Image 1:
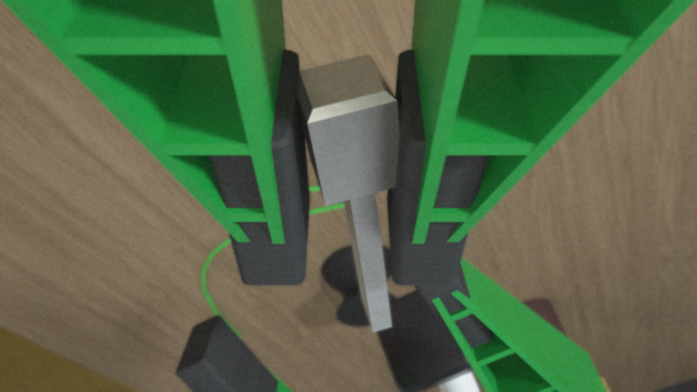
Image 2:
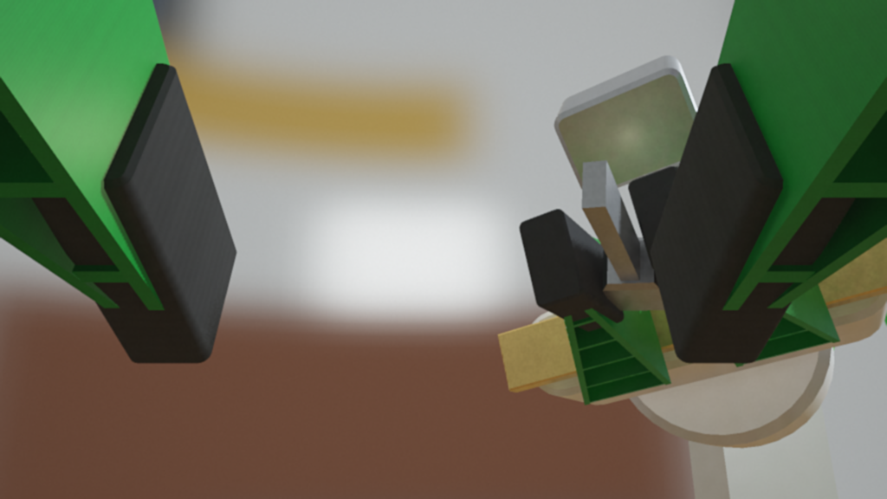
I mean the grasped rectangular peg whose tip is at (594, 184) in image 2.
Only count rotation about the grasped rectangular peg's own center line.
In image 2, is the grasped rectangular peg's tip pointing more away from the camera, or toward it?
Toward
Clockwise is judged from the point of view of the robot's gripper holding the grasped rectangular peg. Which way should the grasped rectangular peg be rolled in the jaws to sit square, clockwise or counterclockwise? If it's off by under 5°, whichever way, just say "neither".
Clockwise
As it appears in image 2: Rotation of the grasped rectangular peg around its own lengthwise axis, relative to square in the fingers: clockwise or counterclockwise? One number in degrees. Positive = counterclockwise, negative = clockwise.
-14
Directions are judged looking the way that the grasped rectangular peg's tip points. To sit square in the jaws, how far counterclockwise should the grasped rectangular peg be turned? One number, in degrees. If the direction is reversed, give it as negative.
-14
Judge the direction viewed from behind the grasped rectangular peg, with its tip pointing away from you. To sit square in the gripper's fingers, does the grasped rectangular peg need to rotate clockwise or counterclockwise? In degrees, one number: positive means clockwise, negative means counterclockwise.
14
